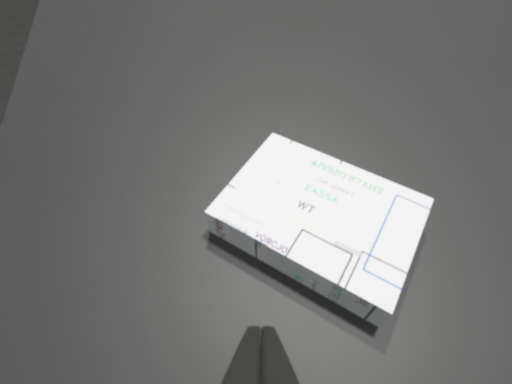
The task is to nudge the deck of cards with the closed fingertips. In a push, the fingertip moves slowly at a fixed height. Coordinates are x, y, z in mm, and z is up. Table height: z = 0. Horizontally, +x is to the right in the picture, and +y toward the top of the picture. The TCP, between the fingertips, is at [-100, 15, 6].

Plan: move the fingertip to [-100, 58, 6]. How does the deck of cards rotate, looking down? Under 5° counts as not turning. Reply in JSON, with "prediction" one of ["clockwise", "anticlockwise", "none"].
{"prediction": "clockwise"}

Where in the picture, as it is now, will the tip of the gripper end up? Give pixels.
[259, 229]

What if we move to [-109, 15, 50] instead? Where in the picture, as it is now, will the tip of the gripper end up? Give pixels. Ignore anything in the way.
[228, 286]
